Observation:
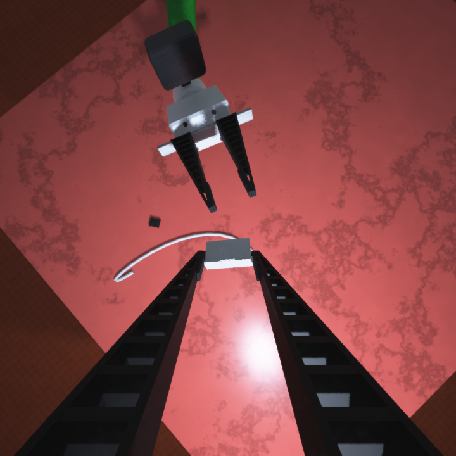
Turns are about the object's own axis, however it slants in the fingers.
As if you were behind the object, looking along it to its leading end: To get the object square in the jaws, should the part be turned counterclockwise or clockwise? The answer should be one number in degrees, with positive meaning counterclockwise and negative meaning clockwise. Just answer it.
-9

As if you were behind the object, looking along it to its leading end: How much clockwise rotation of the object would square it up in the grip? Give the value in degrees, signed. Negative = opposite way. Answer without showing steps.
9

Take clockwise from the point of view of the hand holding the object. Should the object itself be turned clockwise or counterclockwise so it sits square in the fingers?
Clockwise

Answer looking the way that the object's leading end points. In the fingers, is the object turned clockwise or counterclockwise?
Counterclockwise
